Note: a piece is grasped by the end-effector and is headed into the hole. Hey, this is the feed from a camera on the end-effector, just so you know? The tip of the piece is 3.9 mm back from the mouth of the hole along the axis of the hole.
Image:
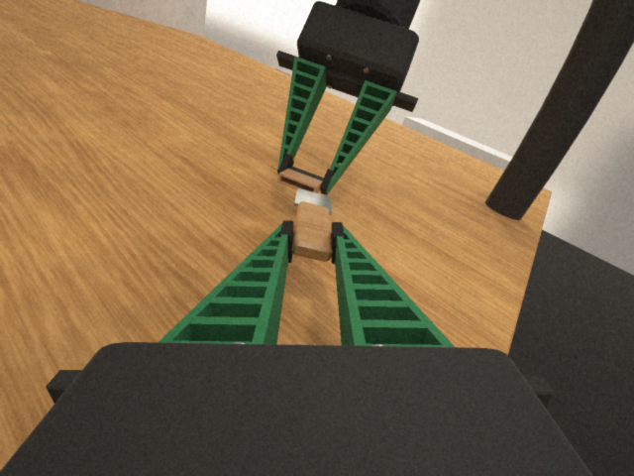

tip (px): (313, 193)
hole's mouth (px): (296, 184)
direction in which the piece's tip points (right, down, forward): [-0.02, -0.45, 0.89]
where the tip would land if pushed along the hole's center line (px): (314, 191)

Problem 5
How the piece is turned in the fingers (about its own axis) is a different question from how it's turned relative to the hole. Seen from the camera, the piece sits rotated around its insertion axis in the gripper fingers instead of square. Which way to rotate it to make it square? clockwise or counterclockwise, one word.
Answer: counterclockwise

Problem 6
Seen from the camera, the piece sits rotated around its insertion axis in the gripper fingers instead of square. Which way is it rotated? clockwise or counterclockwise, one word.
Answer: clockwise

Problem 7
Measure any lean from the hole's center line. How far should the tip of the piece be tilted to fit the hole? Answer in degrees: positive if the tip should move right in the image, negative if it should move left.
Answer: +14°

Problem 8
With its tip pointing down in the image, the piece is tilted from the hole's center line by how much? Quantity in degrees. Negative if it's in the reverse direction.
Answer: -5

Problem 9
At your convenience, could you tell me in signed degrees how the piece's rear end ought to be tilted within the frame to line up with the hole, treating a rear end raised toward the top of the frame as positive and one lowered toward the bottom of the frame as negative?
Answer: +5°

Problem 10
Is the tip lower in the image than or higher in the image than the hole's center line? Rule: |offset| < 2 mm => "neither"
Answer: lower
